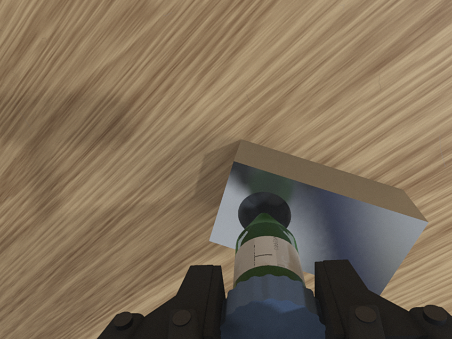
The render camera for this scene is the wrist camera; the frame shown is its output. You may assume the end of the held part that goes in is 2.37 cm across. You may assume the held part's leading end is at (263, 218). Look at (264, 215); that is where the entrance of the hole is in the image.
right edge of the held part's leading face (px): (270, 218)
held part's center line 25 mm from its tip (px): (266, 253)
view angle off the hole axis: 31.6°
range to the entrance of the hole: 14.8 cm
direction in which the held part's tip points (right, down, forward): [0.07, -0.40, 0.91]
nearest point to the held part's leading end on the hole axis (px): (263, 218)
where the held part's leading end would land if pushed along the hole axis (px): (264, 215)
